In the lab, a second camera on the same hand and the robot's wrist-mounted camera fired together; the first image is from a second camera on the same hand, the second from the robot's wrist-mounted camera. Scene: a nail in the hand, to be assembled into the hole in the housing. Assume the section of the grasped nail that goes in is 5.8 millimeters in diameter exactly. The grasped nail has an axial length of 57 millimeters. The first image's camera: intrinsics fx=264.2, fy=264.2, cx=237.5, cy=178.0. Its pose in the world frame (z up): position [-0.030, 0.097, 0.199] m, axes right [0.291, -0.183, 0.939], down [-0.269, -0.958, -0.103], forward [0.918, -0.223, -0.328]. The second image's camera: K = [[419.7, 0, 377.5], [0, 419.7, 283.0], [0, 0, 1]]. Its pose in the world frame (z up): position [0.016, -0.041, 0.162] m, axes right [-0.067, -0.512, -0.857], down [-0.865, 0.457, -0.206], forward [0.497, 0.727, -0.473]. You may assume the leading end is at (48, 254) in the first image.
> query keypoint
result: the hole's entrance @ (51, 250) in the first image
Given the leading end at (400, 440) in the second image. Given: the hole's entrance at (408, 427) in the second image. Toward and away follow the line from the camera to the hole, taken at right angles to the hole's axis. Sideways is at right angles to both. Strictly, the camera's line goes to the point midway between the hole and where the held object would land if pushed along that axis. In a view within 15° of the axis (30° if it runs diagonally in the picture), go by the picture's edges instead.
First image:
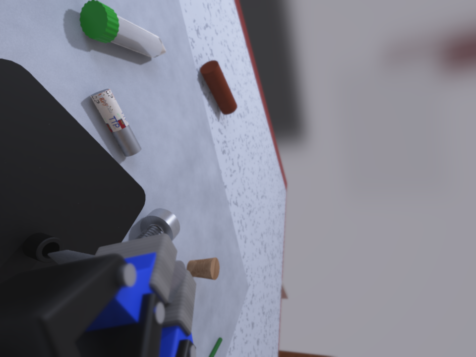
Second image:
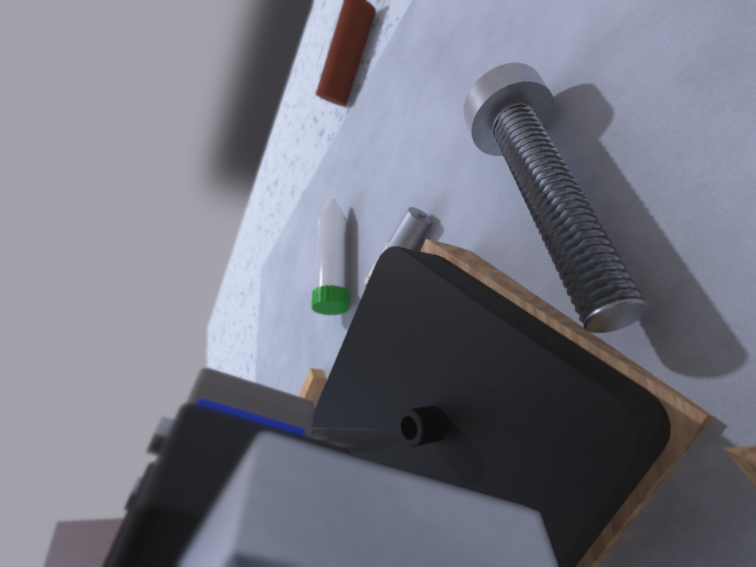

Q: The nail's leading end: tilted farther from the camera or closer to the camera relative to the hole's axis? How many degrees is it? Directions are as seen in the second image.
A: 0 deg

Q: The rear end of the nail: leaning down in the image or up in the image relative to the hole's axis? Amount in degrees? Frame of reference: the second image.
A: 8 deg up

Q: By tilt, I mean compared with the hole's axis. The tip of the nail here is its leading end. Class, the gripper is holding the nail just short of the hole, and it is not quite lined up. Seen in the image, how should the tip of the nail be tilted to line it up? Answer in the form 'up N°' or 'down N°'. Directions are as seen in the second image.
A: up 8°

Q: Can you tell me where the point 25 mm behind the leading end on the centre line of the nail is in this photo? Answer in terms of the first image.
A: (97, 264)

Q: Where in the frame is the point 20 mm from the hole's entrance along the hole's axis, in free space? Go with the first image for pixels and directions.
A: (81, 261)

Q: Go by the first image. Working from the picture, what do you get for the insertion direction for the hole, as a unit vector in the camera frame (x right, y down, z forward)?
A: [-0.88, -0.08, 0.46]

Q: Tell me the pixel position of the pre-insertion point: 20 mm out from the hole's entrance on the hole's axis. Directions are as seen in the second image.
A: (353, 437)

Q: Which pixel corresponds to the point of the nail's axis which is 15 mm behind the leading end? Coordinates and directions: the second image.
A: (356, 440)

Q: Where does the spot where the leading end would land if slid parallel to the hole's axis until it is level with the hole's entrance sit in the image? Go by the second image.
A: (409, 438)

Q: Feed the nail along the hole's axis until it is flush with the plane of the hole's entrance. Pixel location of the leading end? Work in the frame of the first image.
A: (43, 252)
